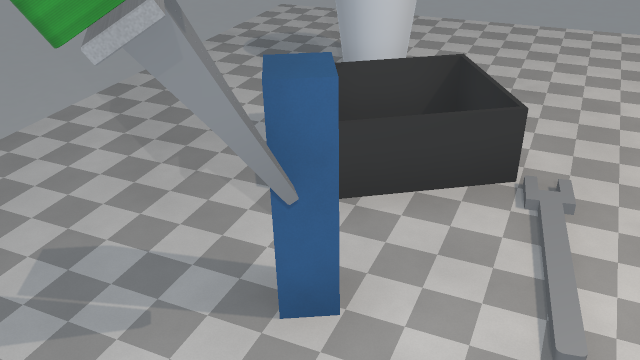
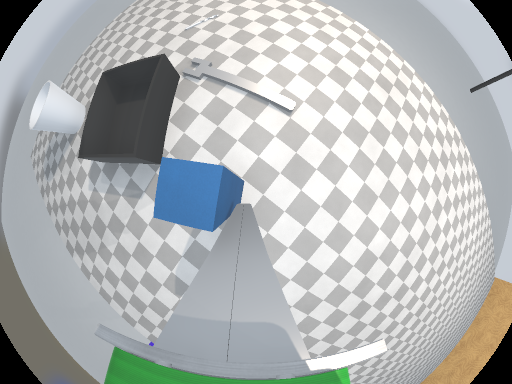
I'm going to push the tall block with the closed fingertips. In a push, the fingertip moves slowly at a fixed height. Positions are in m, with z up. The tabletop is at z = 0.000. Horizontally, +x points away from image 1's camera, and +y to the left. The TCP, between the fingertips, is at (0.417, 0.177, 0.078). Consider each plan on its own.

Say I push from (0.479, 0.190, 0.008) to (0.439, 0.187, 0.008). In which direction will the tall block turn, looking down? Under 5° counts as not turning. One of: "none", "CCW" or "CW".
CCW

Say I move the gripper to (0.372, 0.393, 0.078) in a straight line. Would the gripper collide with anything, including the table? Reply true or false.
false
